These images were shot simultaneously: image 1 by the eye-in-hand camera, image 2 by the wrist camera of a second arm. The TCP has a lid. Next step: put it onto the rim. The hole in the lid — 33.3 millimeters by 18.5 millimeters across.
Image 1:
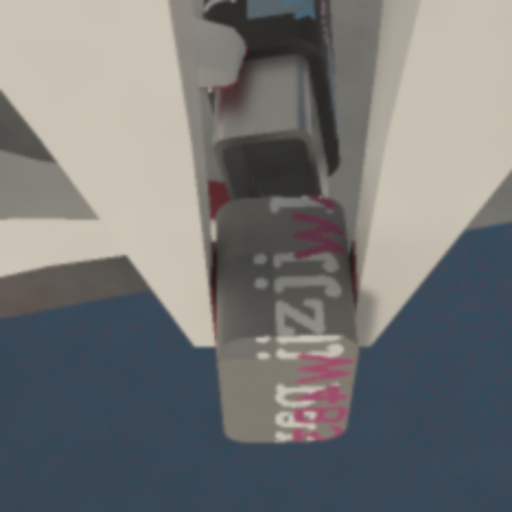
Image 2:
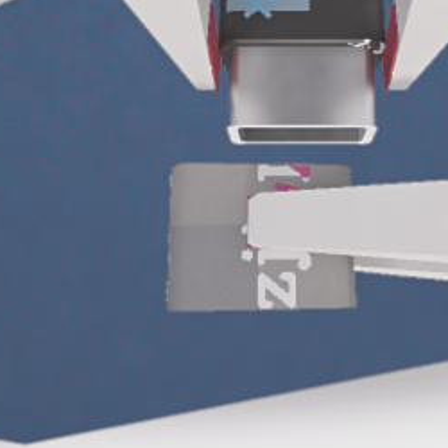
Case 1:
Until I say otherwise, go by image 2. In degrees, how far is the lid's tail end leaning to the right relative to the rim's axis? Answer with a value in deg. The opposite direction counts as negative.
0.9
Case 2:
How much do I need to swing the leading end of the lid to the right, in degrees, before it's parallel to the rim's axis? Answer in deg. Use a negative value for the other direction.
0.9
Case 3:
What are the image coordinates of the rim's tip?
(301,135)
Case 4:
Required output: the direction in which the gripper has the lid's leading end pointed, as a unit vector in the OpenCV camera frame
[-0.02, -0.96, 0.29]
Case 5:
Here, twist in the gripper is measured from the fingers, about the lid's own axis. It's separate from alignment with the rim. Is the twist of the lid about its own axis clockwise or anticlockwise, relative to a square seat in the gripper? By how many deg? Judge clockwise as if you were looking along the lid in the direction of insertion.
0.0 deg
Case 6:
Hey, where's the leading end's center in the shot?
(259,172)
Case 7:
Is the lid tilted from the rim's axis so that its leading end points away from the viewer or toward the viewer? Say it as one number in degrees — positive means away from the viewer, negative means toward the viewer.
-1.8
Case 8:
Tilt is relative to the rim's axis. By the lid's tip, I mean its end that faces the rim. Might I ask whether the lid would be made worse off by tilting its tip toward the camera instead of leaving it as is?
Yes
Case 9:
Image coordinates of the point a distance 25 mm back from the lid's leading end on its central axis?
(259,293)
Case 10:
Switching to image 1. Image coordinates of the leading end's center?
(279,262)
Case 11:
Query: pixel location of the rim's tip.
(275,194)
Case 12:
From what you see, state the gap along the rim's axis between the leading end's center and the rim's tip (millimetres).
8.4 mm
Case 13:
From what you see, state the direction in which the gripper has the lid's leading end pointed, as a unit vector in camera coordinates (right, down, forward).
[-0.04, -0.86, 0.51]
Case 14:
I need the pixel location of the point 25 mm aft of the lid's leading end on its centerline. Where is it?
(285,380)
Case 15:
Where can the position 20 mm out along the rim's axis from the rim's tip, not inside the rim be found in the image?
(277,286)
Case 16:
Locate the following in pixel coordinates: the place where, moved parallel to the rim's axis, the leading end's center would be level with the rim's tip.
(279,226)
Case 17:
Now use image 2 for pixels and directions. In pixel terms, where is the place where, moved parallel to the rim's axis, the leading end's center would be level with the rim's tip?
(259,134)
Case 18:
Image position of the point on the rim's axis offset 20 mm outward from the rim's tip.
(302,227)
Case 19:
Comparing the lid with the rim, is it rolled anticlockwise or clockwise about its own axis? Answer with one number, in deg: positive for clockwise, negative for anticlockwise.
10.1
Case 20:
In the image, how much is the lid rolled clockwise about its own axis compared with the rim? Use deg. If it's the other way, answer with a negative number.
10.1
